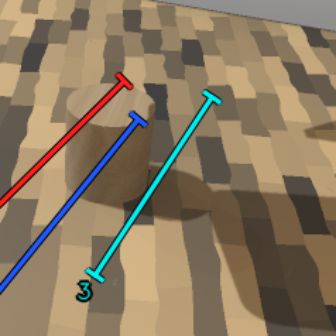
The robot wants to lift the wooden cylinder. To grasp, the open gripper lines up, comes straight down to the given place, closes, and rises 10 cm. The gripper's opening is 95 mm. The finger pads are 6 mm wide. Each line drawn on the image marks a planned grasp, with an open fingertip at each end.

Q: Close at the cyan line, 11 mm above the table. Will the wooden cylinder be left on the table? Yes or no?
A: Yes
